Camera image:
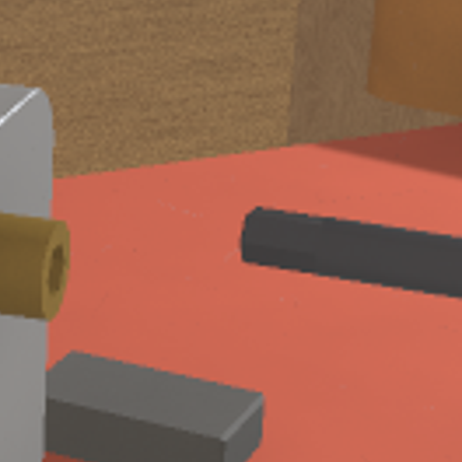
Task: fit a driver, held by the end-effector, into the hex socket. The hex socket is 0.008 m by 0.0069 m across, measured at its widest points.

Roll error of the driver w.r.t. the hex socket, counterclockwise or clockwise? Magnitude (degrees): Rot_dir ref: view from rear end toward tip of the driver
Can't tell exactly from this view: somewhere between 17 deg clockwise and 11 deg counterclockwise. A closer look or another angle would help.
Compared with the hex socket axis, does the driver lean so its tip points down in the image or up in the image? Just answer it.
Up
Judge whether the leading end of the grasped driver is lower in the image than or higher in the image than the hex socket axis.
Higher
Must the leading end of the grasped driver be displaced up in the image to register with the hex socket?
No
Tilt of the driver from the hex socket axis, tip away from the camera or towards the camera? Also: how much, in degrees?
5 deg away
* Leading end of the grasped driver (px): (247, 234)
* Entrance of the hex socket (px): (56, 271)
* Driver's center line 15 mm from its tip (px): (361, 252)
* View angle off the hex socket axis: 75 deg
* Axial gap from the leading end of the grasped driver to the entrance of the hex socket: 25.0 mm
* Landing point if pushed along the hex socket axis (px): (61, 209)
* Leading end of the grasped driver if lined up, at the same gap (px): (240, 296)
